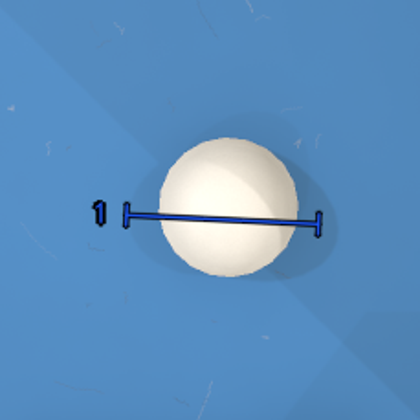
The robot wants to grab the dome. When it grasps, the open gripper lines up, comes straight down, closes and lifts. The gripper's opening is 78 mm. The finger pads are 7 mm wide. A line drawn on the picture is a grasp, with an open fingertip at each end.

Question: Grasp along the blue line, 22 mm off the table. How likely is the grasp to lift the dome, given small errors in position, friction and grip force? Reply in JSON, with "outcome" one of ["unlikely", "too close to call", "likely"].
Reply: {"outcome": "unlikely"}
